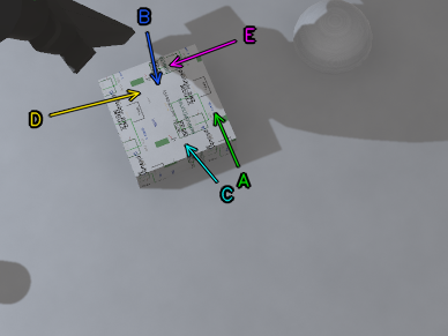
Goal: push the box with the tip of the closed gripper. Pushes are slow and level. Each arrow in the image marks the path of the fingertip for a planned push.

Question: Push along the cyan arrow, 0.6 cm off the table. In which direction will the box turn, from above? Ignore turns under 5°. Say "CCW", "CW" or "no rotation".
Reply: no rotation
